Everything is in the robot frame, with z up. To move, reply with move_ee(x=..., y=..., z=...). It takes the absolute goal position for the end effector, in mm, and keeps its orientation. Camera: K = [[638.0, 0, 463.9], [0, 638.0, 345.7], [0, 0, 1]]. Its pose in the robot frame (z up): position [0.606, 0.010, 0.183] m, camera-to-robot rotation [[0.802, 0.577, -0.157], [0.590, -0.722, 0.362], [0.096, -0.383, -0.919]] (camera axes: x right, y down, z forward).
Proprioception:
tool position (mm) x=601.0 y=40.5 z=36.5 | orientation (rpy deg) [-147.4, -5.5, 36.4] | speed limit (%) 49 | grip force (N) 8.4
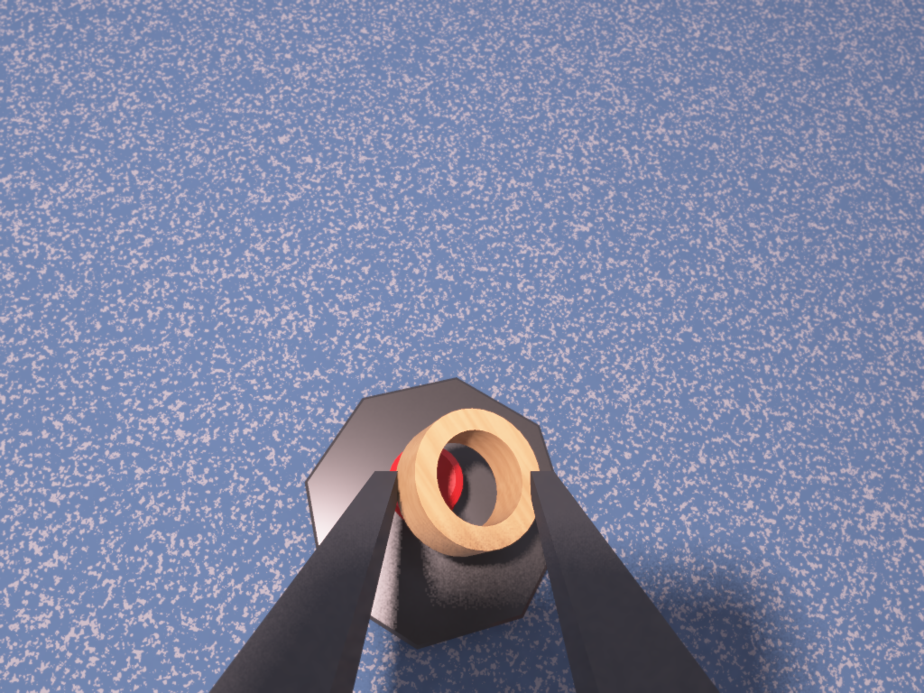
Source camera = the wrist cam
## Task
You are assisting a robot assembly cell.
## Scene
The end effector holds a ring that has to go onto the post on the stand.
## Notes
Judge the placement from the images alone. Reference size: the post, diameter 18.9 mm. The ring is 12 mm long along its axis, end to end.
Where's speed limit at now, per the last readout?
49%

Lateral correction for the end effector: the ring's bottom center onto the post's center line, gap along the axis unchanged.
move_ee(x=593.2, y=39.0, z=36.5)

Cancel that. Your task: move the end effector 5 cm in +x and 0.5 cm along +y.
move_ee(x=651.0, y=45.5, z=36.5)
